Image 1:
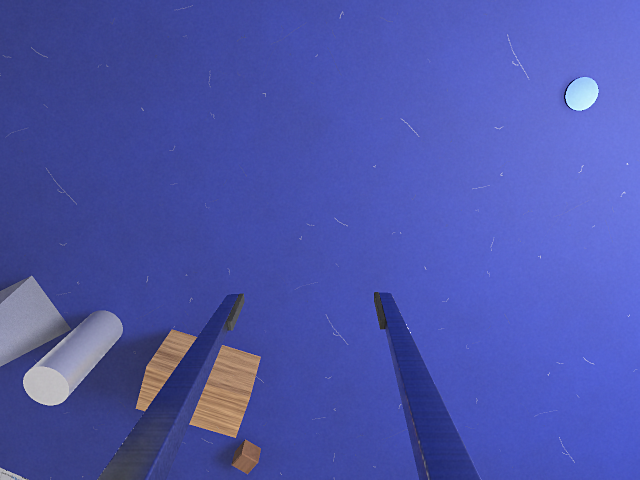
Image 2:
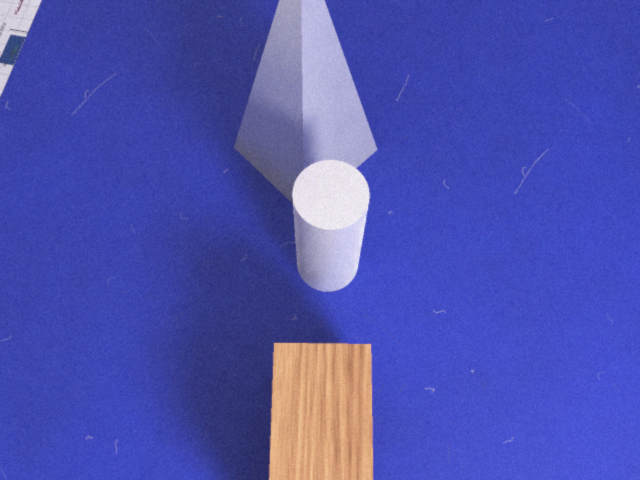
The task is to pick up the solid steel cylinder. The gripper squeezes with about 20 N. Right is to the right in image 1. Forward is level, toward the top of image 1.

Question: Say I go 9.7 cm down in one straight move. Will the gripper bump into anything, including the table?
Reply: No.
